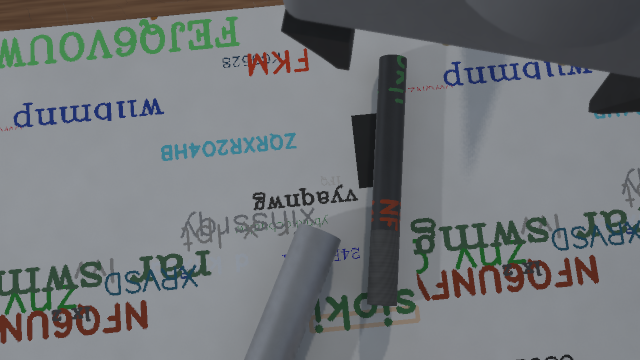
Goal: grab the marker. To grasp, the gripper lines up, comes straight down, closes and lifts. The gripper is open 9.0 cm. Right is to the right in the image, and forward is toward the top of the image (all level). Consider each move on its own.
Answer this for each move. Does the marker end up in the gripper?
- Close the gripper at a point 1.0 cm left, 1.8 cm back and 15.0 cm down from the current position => Yes.
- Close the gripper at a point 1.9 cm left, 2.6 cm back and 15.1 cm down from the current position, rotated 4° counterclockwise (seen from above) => Yes.
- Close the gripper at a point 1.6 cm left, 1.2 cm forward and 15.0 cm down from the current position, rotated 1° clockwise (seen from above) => Yes.
